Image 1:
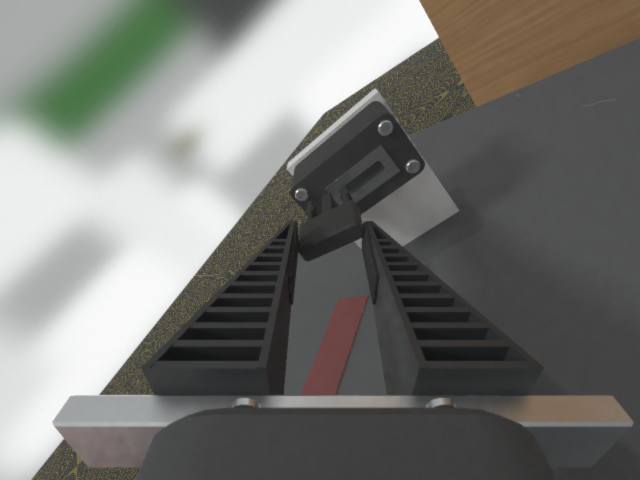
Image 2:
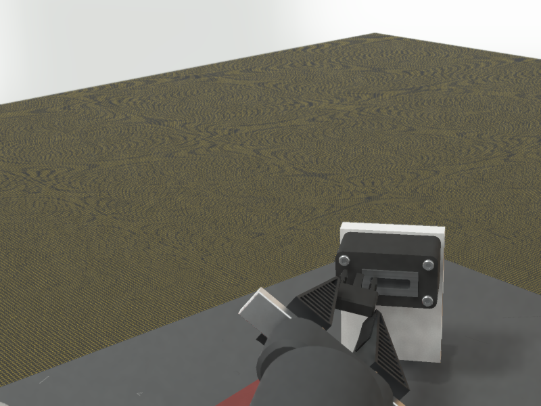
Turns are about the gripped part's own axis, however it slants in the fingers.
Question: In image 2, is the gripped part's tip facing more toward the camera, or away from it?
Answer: away

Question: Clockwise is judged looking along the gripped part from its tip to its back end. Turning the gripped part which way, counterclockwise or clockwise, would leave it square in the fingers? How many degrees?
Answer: 29° counterclockwise
